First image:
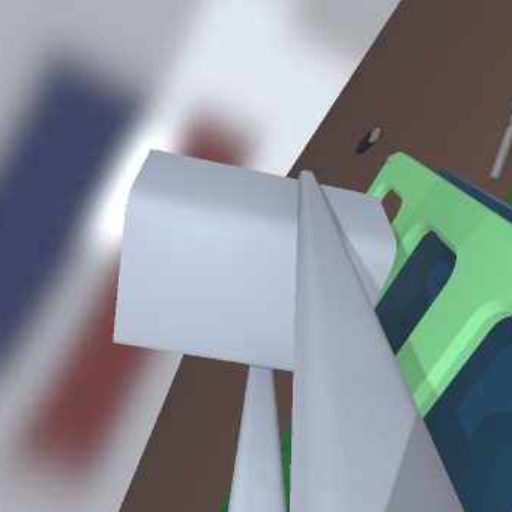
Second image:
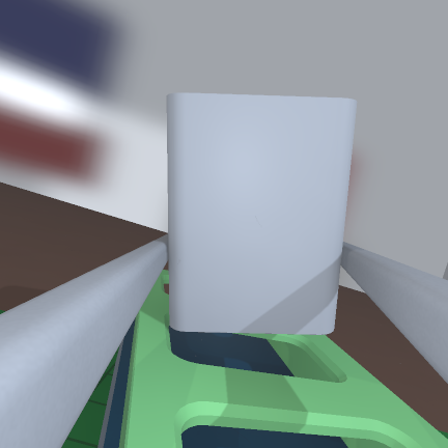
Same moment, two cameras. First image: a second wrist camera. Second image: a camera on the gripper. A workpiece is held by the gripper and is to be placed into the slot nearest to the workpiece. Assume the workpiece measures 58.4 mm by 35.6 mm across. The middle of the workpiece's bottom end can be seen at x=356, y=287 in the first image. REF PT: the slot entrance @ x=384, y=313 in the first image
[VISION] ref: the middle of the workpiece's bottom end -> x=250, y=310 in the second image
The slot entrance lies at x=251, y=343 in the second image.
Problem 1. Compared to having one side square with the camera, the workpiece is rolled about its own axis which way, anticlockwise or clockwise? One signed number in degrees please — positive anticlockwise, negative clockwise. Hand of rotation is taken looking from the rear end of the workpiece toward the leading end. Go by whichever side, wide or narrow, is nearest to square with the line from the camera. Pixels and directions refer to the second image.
4
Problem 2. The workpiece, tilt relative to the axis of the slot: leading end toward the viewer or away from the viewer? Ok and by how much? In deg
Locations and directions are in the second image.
away, 10 degrees
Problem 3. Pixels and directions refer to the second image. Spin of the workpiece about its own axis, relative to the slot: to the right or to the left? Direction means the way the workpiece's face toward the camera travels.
left
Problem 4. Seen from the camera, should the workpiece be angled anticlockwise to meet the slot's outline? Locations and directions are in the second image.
Yes
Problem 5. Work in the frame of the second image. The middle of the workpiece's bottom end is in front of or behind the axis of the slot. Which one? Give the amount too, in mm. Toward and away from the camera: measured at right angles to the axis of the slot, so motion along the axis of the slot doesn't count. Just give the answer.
behind, 9.5 mm
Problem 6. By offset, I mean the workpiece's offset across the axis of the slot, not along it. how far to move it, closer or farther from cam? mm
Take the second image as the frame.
closer, 9.5 mm
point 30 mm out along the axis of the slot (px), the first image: x=302, y=273
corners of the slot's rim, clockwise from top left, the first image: x=419, y=219, x=458, y=260, x=345, y=420, x=331, y=351
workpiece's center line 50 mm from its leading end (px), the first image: x=210, y=260
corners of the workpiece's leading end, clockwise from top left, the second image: x=181, y=291, x=313, y=295, x=339, y=335, x=165, y=331
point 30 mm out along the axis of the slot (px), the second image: x=274, y=264
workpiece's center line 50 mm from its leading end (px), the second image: x=255, y=180
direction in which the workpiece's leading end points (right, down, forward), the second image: [-0.03, 0.98, 0.21]
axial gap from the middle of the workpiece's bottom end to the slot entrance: 8.6 mm
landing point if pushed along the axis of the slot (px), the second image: x=244, y=331
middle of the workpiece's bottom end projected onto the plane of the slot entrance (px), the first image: x=378, y=298
